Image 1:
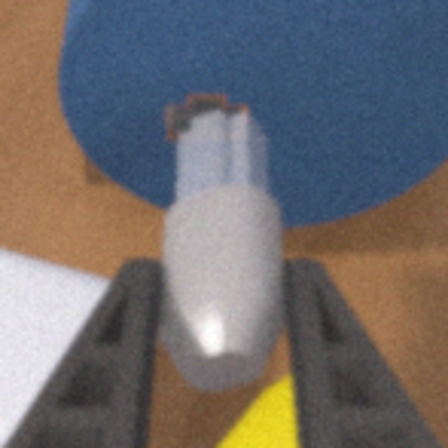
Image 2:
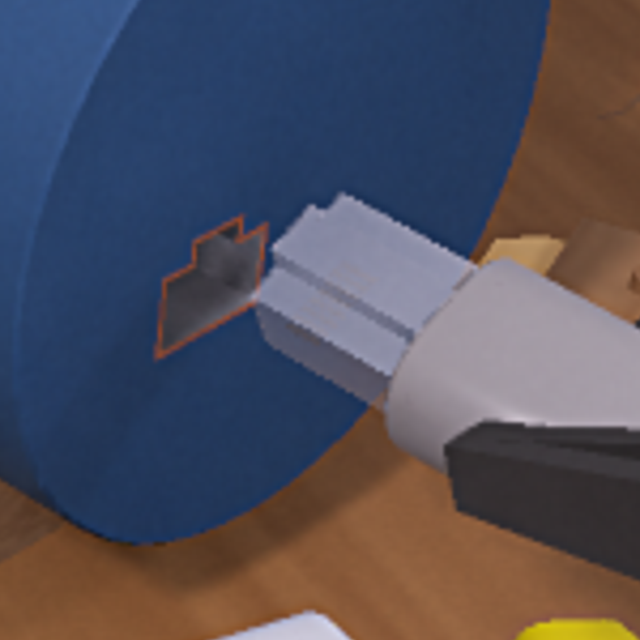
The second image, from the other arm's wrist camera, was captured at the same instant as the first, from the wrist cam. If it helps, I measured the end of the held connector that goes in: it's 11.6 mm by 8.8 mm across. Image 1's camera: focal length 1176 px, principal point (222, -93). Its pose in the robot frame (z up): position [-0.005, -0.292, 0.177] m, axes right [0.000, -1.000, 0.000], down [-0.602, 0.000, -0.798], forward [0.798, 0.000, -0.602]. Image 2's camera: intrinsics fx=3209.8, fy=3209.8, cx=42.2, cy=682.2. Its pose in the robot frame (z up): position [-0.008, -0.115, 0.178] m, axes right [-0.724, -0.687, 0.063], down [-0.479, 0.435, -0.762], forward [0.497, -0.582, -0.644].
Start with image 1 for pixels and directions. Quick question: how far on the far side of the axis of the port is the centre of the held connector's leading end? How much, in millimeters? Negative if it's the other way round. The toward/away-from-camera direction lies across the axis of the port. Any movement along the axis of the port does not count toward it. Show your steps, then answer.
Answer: Image 1: tip at (222, 134), port at (206, 122)
Image 2: tip at (302, 267), port at (211, 291)
Let g be the gap along the axis, d the offset away from image 1's camera, and s the offset to the right in image 1
s ≈ 2.6 mm
In image 1 it looks 1.9 mm out along the axis: 0.74 g + 0.68 d - 0.01 s = 1.9
In image 2 it looks -5.1 mm across the axis (down is positive): 0.78 d - 0.63 s = -5.1
Solving: g = 6.7 mm, d = -4.4 mm
So: -4.4
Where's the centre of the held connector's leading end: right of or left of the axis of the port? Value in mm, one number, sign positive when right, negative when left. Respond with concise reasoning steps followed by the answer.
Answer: Tip at (222, 134), port at (206, 122)
Gap along the axis ≈ 6.7 mm
Pushed straight in, it lands at (222, 102)
Its miss has a component of 16.0 px right
Scale that way ≈ 6.26 px/mm
Offset = 16.0 / 6.26 = 2.6 mm
So: 2.6
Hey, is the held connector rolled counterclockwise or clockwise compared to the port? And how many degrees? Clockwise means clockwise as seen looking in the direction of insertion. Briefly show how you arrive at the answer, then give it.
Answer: Across its tip, its midline runs from (189, 146) to (256, 123)
Matched to the port, that would run from (184, 134) to (260, 134)
So it's rolled about 27° counterclockwise
So: 27° counterclockwise
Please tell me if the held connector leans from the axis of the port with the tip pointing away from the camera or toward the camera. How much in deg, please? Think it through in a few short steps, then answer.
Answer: If it were straight, the held connector would be seen about 48° from end-on
It's seen about 49° from end-on
Its tail end leans 49 - 48 = 1° away from the camera, so its tip points toward the camera
So: 1° toward
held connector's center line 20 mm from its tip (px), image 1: (222, 244)
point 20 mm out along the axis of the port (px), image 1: (205, 224)
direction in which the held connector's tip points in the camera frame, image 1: [0.00, -0.62, 0.79]
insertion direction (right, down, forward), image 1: [0.00, -0.60, 0.80]
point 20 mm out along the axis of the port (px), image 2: (404, 398)
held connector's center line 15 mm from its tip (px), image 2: (450, 351)
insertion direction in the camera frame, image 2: [-0.72, -0.48, 0.50]
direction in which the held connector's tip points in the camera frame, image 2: [-0.72, -0.49, 0.48]
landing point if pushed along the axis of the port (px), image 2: (238, 232)
